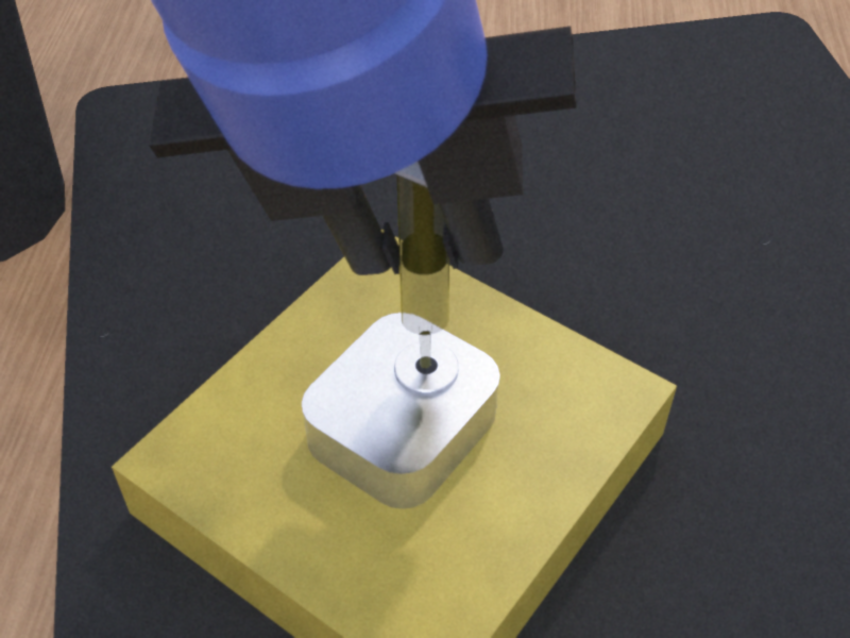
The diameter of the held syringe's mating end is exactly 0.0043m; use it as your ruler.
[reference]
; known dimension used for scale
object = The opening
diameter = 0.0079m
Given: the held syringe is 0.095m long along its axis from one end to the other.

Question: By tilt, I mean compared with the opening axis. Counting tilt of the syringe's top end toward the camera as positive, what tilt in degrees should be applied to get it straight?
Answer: 7.6°
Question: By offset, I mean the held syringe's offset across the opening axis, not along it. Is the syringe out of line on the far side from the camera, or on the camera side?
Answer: On the camera side, 2.5 mm.
